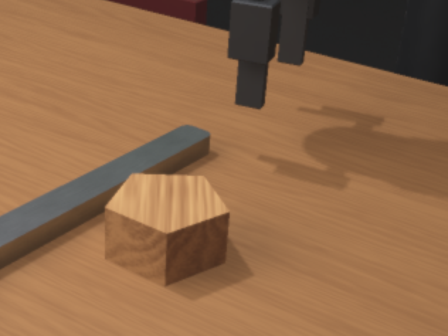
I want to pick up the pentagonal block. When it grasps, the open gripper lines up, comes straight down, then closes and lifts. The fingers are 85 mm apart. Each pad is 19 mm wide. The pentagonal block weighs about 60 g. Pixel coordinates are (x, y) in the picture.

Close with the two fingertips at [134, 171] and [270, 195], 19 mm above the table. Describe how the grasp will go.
The fingers miss it, and close on air.
